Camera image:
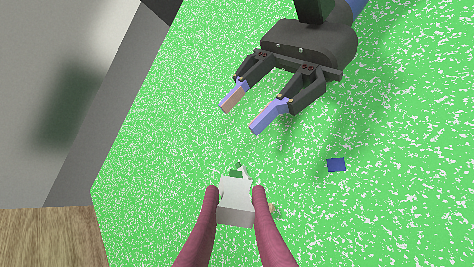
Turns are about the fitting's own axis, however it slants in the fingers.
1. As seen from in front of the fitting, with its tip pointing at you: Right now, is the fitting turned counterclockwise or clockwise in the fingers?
counterclockwise
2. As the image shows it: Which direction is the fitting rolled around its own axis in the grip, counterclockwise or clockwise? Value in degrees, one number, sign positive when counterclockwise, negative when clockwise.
-12
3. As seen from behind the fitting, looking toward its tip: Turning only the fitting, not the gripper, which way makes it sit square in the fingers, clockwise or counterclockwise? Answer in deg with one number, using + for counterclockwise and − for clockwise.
12
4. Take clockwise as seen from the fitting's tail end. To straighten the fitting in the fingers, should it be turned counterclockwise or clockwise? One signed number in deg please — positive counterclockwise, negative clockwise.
12
